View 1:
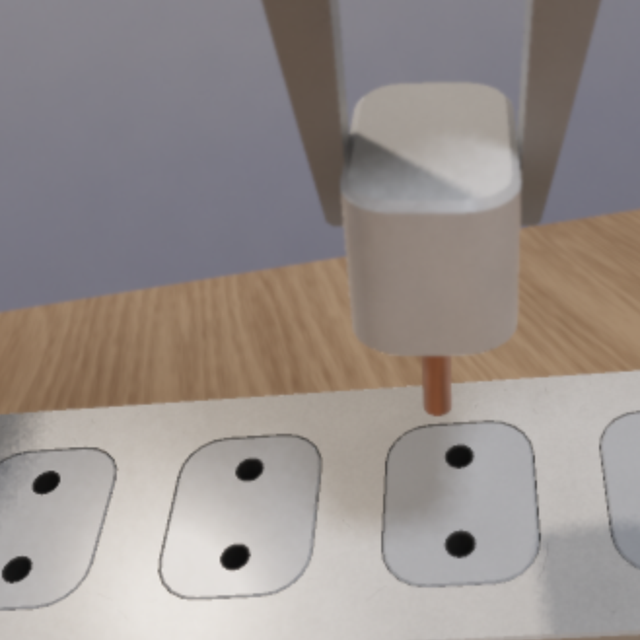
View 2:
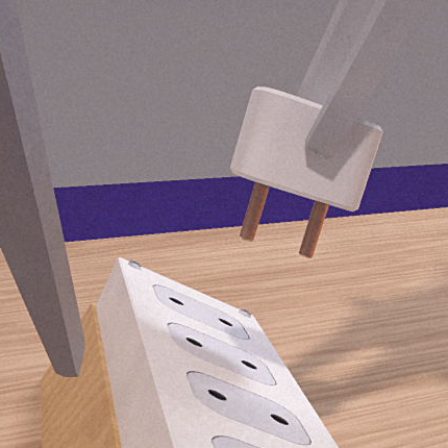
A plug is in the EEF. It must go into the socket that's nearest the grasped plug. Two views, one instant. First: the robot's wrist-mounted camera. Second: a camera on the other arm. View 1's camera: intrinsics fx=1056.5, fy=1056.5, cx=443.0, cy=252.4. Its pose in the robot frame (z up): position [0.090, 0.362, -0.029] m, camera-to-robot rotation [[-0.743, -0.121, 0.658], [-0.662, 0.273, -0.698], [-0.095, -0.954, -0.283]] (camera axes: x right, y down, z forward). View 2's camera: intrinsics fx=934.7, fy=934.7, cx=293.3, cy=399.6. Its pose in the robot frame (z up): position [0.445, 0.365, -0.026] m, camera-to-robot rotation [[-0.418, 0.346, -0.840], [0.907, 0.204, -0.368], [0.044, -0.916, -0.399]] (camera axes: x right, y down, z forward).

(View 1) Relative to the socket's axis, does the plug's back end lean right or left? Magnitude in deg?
Right, 6°
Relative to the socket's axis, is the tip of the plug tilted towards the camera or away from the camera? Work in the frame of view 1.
Towards
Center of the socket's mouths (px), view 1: [459, 498]
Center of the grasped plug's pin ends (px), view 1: [438, 369]
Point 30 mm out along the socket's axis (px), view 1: [442, 393]
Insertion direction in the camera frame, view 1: [0.11, 0.73, 0.67]
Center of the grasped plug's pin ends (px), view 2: [275, 248]
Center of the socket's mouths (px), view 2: [222, 353]
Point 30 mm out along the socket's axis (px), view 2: [266, 266]
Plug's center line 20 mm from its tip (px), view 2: [296, 182]
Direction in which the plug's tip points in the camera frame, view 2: [-0.30, 0.92, 0.24]
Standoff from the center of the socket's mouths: 36.1 mm
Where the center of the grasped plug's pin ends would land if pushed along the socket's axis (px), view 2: [222, 353]
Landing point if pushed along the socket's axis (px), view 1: [460, 498]
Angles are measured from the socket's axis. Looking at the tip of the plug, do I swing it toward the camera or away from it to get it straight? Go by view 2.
Away
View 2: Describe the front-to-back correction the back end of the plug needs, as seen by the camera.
Leaning toward the camera
